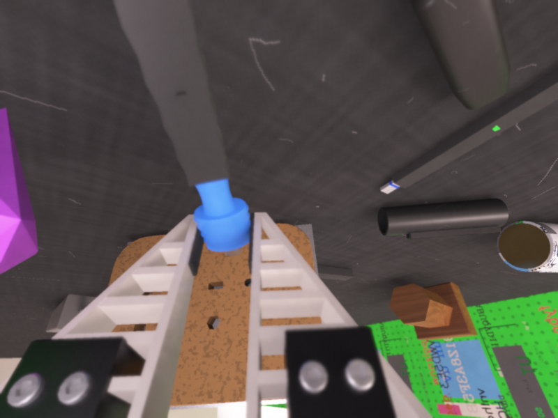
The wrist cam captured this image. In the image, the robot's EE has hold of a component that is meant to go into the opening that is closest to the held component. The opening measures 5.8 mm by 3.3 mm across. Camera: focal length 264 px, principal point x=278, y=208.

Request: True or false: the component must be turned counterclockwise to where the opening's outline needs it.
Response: False
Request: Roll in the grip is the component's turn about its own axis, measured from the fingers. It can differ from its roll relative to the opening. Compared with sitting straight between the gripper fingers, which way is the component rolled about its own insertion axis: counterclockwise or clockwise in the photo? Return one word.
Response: counterclockwise
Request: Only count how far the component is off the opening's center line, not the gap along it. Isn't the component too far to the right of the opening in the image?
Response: No
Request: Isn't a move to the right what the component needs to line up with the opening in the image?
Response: Yes
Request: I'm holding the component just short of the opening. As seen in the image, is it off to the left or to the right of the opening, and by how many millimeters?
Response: To the left, 1.1 mm
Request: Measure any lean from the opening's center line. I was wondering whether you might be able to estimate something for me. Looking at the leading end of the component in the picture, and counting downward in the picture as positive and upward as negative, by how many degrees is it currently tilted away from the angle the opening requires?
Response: +7.1°
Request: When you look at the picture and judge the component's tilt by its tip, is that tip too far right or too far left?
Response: The tip is too far left.
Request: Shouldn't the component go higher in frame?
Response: No
